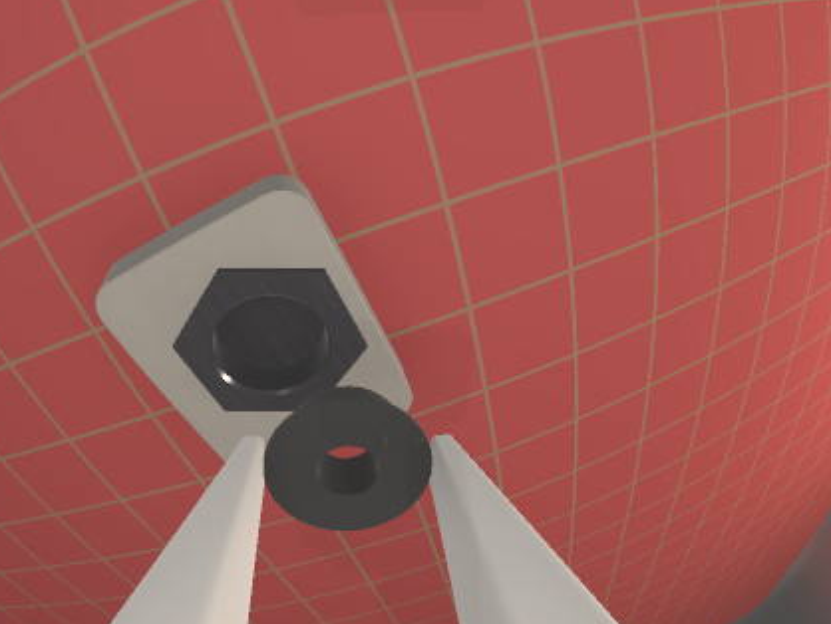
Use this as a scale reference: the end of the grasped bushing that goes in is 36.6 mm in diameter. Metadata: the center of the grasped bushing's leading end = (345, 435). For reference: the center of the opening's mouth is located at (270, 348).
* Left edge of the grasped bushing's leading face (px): (289, 439)
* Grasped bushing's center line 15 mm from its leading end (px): (347, 463)
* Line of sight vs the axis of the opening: 35 deg
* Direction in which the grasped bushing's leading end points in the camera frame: [0.00, -0.32, 0.95]
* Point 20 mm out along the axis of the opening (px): (272, 384)
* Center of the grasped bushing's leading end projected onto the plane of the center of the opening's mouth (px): (333, 373)
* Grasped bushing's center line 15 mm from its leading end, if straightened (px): (352, 470)
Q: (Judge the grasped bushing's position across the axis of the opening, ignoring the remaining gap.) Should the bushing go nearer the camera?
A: Yes
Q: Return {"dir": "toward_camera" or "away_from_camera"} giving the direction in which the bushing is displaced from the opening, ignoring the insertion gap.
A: {"dir": "away_from_camera"}
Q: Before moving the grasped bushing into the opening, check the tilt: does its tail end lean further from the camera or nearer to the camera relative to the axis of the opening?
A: Nearer
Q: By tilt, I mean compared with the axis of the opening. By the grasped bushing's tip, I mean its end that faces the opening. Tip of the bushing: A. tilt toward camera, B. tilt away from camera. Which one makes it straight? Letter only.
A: A
